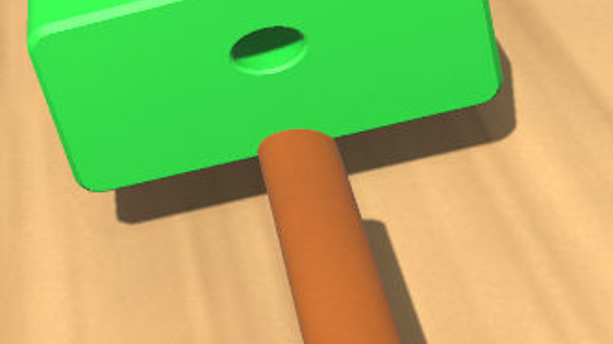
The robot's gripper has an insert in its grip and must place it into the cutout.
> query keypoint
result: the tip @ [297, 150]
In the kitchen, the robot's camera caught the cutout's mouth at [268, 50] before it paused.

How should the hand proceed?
Twist the insert 16 degrees counterclockwise, as seen from its rear end. Then slide it straight in.
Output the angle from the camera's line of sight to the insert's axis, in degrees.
39 degrees
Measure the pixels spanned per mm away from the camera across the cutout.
6.7
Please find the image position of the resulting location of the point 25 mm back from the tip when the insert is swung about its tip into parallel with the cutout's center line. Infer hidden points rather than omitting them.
[347, 321]
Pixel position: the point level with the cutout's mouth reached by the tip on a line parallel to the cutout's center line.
[269, 50]
